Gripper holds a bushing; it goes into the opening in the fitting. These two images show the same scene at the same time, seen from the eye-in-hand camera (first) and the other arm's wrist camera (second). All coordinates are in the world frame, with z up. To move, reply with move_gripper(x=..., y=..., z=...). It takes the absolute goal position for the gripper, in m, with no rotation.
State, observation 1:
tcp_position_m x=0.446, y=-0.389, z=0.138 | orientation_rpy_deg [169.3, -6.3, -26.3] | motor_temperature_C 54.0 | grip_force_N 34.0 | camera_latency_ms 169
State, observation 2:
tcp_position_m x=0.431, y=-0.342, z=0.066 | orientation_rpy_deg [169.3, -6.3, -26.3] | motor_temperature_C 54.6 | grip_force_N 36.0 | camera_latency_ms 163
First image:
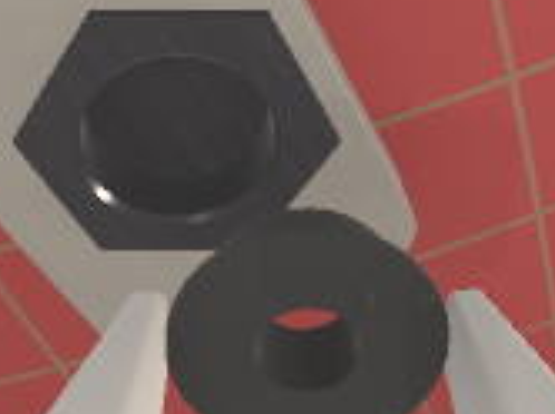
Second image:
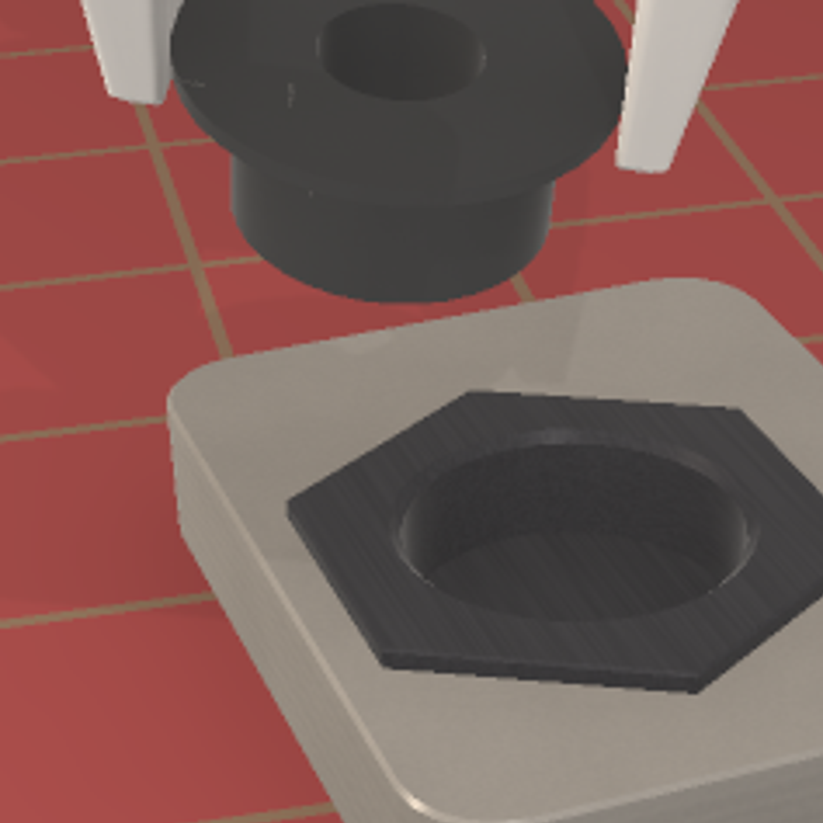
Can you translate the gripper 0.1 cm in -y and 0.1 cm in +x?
move_gripper(x=0.432, y=-0.343, z=0.066)
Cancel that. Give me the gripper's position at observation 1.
x=0.446, y=-0.389, z=0.138
